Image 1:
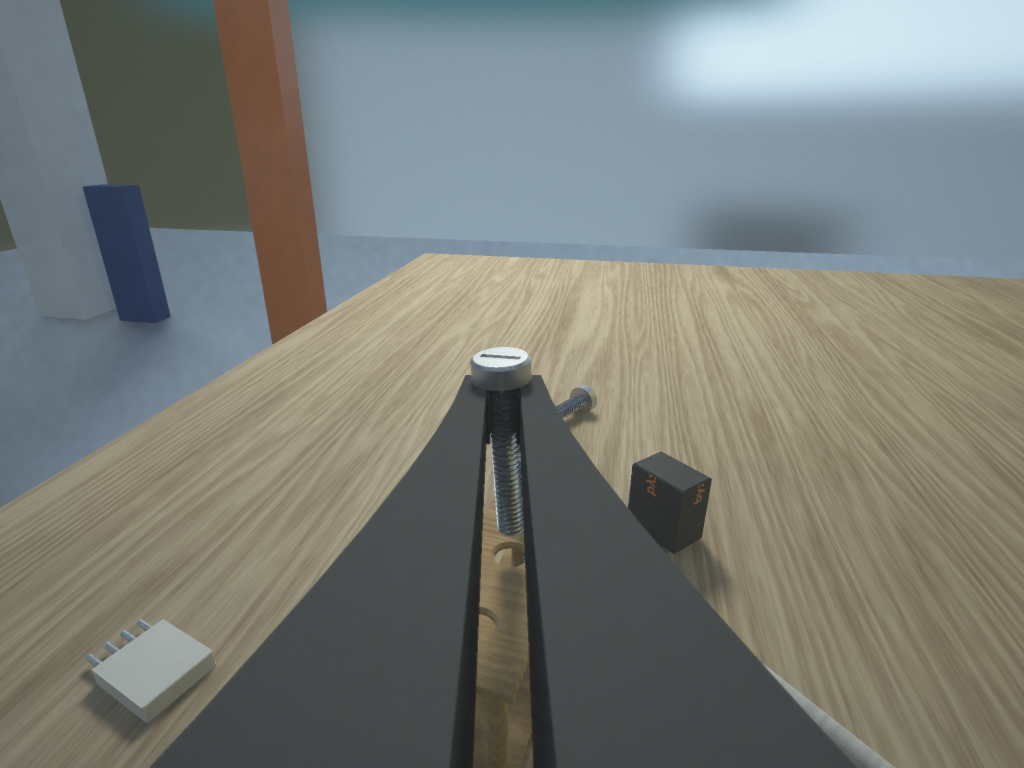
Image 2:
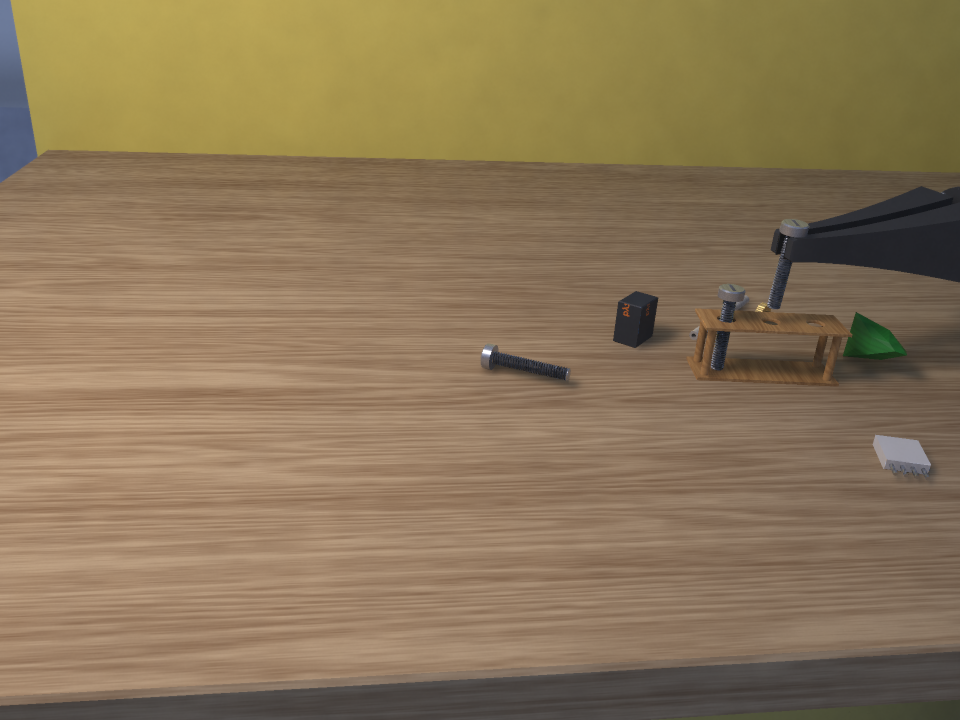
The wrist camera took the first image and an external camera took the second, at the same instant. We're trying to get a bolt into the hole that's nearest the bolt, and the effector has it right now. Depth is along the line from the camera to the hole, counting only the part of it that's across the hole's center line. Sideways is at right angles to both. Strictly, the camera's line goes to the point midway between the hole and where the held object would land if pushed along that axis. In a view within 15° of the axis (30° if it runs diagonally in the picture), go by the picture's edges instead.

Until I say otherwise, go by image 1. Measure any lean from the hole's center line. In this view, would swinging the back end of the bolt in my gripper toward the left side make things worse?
Yes
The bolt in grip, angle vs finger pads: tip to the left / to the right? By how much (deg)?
3° right
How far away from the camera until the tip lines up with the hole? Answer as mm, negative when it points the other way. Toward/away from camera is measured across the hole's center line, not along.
0
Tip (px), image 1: (511, 528)
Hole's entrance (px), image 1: (510, 554)
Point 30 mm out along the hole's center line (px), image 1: (510, 465)
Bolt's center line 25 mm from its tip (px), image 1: (506, 452)
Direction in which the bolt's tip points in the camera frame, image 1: [0.06, 0.91, 0.40]
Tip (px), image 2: (773, 307)
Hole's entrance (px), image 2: (771, 321)
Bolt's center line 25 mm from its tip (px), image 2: (783, 268)
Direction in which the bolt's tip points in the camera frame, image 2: [-0.07, 0.87, 0.49]
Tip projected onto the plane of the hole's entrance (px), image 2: (770, 321)
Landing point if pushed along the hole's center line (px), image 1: (511, 553)
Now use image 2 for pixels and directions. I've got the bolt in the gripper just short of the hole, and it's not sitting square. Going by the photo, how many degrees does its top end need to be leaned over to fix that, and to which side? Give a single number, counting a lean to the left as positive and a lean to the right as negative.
2°
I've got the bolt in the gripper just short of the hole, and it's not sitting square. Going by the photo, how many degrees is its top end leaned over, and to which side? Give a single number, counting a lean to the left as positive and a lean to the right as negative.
-2°
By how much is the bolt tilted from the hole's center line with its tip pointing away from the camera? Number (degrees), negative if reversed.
3
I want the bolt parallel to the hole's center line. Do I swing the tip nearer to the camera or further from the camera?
Nearer
